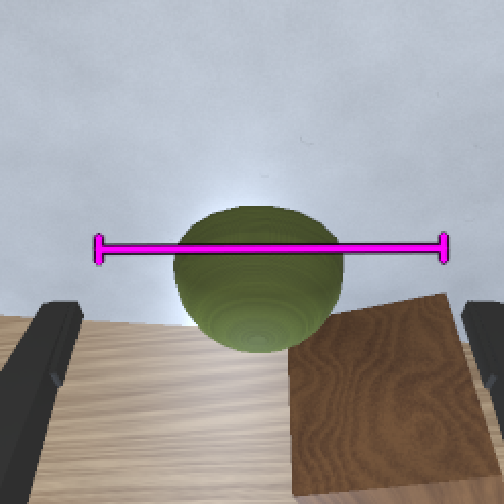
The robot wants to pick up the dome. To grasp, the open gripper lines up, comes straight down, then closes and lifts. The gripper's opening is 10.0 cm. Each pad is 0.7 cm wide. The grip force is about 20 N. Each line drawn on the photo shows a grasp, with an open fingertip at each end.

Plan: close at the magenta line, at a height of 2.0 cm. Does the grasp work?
No
